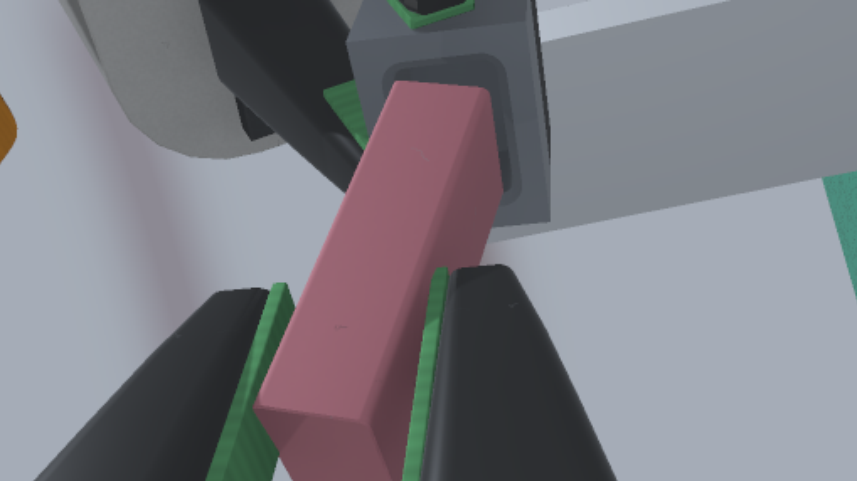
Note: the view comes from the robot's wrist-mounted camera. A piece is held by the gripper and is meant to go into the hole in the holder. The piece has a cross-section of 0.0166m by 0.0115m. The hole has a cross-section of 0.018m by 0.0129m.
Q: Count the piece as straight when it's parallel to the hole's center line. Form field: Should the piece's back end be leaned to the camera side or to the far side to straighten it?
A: The back end should be leaned 19° to the camera side.
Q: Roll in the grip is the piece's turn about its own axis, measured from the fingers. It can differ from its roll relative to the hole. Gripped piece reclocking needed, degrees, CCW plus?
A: +3°
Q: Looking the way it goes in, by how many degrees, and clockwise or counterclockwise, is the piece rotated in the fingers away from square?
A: It's rotated 3° clockwise away from square.
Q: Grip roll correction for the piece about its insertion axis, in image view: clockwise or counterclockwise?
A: counterclockwise
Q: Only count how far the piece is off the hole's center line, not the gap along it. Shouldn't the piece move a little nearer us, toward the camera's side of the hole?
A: No
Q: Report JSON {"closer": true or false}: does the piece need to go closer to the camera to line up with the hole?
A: {"closer": false}
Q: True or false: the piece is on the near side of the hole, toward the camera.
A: True
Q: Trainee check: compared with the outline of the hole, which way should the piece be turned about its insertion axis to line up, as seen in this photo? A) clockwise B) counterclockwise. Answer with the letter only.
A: B
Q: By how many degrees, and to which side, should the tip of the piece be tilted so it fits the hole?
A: 8° to the left
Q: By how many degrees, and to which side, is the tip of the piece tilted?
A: 8° to the right
